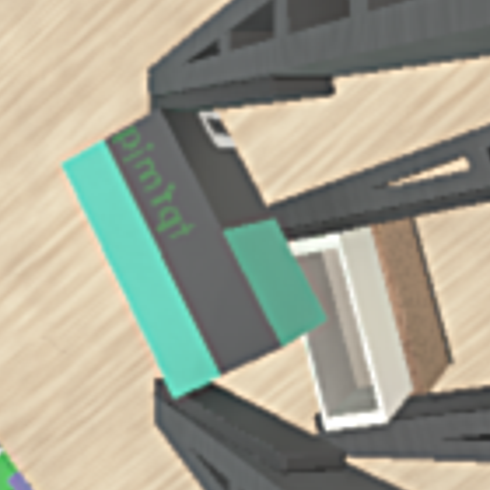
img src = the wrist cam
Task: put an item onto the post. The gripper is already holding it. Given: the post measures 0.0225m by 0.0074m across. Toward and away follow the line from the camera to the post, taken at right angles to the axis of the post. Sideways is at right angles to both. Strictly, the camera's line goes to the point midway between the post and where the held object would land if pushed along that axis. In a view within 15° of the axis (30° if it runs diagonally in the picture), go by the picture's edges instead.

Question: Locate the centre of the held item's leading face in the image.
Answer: (225, 236)

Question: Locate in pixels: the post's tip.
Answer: (332, 332)

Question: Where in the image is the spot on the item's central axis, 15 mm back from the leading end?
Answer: (188, 245)

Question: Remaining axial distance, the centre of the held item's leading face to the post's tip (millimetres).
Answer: Hard to tell from nearly end-on: probably 0 to 5 mm. A side view would settle it.

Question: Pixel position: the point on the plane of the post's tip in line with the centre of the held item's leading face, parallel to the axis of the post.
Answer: (226, 236)

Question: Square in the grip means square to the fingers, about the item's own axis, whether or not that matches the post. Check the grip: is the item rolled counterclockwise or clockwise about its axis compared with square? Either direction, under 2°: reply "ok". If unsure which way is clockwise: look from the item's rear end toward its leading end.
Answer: counterclockwise

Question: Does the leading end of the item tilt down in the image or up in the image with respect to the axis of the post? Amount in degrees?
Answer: 0°

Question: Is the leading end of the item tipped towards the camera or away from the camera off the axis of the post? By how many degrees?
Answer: 0°

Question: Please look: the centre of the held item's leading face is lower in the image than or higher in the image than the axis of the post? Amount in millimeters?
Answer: 15.6 mm higher

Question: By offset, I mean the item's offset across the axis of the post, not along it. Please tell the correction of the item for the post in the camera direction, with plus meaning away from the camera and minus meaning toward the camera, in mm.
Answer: -6.9 mm

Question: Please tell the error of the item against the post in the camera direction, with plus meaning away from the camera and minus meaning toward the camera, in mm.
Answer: +6.9 mm

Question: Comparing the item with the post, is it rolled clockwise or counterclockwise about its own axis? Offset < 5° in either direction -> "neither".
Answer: counterclockwise

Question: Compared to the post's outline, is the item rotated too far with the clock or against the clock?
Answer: against
